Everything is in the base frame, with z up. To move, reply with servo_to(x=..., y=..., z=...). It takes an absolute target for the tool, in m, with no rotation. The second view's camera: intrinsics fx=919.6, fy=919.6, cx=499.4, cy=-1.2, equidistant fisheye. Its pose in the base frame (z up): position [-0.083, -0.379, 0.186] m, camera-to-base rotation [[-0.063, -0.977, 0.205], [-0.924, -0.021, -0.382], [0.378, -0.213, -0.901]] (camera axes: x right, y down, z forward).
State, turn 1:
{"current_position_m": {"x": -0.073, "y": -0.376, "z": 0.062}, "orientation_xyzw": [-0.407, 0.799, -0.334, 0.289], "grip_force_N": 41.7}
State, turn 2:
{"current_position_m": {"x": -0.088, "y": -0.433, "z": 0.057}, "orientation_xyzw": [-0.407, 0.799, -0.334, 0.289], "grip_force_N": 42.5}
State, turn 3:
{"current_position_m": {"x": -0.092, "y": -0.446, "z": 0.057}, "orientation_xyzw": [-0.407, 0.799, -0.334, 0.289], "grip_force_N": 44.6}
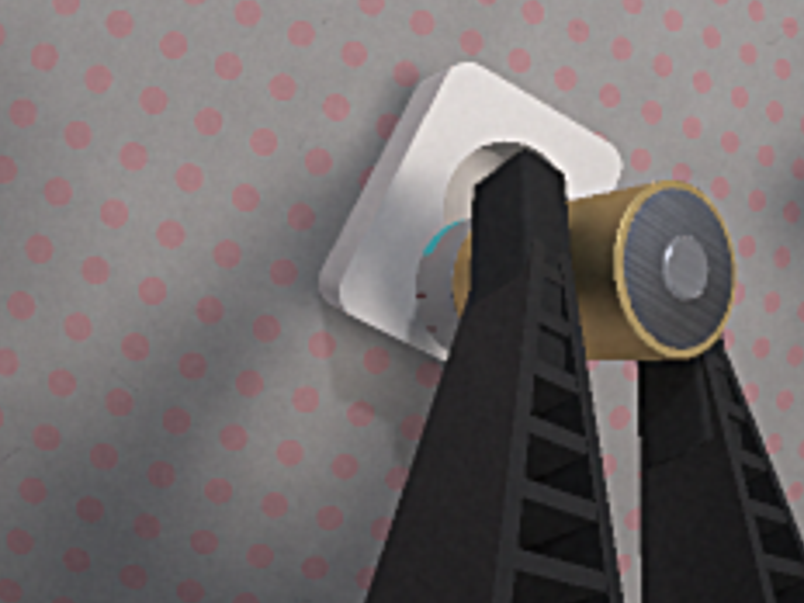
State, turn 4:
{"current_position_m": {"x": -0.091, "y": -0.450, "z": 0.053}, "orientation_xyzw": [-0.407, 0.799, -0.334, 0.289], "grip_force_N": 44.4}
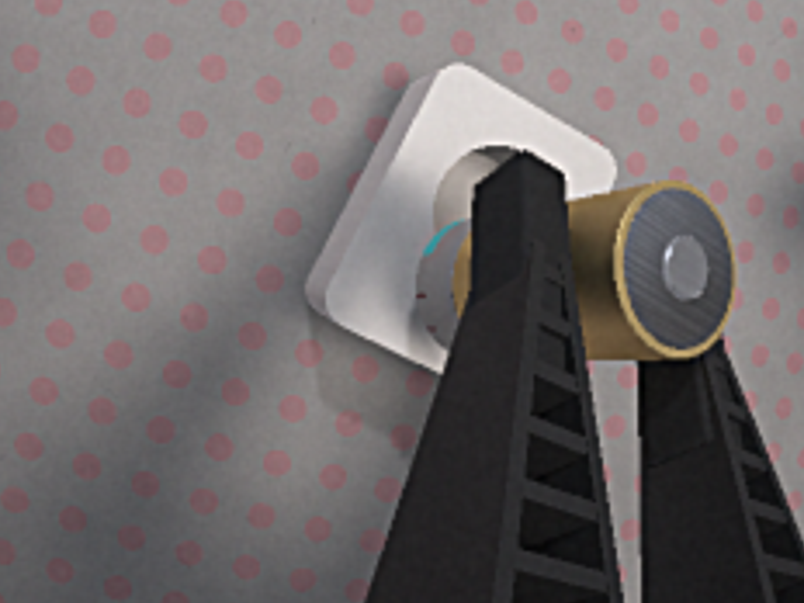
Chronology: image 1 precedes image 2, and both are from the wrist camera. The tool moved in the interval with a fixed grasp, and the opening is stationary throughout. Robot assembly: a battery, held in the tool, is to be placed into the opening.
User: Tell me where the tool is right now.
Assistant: {"x": -0.091, "y": -0.450, "z": 0.053}
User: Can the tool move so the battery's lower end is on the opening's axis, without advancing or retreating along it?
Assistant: servo_to(x=-0.078, y=-0.458, z=0.053)
